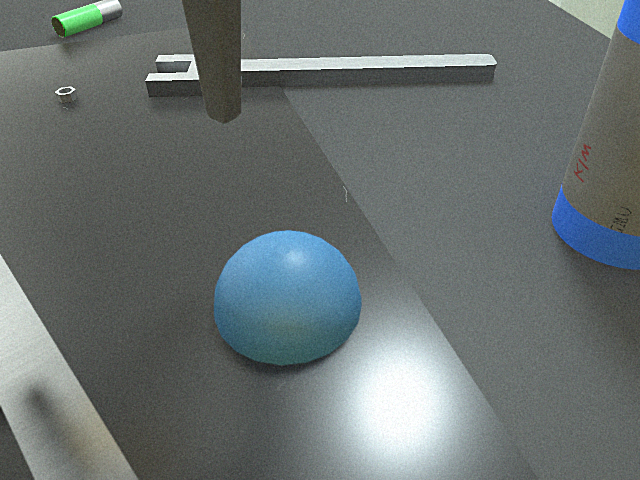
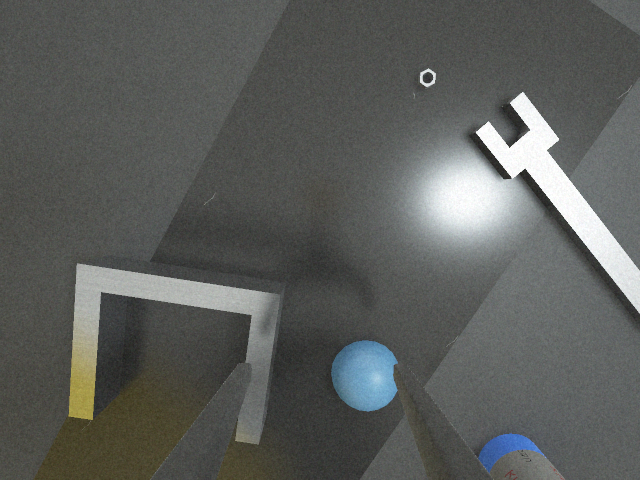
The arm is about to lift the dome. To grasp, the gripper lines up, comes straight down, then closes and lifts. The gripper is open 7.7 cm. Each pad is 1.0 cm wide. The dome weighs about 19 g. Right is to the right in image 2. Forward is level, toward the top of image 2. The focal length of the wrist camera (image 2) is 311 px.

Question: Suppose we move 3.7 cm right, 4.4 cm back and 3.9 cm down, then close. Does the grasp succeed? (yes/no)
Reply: no

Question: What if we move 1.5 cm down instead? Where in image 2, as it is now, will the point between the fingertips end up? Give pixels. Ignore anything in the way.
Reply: (322, 356)

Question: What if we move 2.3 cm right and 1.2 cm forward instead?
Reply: (365, 349)

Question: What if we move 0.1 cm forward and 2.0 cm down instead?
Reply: (322, 350)

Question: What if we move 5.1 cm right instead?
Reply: (416, 371)
